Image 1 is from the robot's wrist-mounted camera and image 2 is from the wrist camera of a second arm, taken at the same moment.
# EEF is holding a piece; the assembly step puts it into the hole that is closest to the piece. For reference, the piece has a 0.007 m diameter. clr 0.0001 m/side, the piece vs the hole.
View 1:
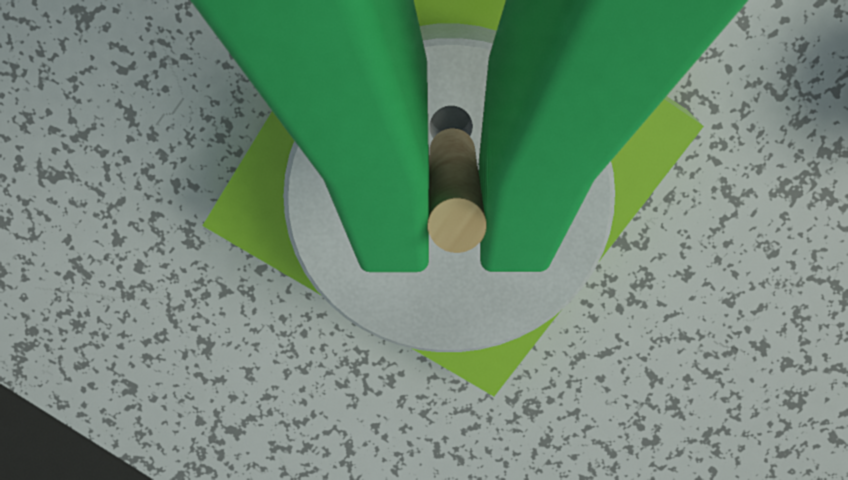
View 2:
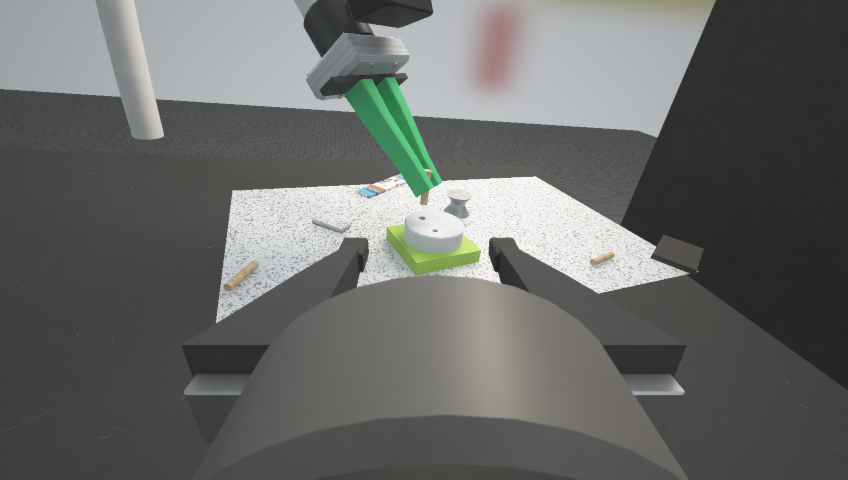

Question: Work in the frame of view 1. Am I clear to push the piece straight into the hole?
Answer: Yes. It's lined up and straight, so slide it straight in.
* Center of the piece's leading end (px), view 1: (452, 150)
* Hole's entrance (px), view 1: (451, 126)
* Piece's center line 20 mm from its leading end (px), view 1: (454, 191)
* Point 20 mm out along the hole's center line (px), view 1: (453, 160)
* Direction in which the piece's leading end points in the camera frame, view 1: [0.01, -0.36, 0.93]
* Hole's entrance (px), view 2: (422, 218)
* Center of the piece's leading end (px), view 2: (423, 204)
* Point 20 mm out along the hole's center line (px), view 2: (424, 199)
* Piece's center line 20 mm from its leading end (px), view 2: (426, 184)
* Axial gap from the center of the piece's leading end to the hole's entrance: 14.8 mm
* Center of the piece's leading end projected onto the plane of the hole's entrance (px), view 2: (422, 218)
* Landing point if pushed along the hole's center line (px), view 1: (450, 126)
